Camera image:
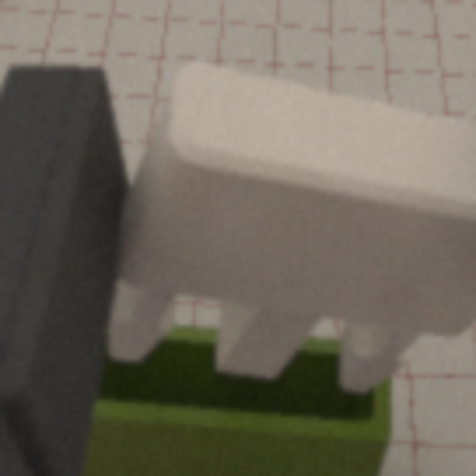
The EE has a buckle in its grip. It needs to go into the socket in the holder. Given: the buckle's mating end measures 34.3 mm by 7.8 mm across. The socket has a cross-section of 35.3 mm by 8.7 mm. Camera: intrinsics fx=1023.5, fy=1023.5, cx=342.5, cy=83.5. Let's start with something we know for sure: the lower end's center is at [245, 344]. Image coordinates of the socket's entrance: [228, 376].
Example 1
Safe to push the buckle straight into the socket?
Not yet. Tilt the buckle's tail end 16° to the left and 5° away from the viewer, pivoting on its lower end. Twist it 5° clockwise, as seen from its tail end. Shift the buckle 2 mm to the left and 2 mm toward the viewer. Then guide it straight in.
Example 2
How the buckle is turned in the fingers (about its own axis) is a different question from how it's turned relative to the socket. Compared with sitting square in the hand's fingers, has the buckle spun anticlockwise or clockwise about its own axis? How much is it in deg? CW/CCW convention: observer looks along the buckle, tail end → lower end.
1° anticlockwise
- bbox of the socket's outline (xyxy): [70, 331, 375, 423]
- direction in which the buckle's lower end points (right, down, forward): [-0.37, 0.60, 0.71]
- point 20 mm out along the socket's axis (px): [232, 281]
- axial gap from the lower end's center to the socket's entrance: 5 mm
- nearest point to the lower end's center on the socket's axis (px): [229, 356]
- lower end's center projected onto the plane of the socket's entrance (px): [244, 364]
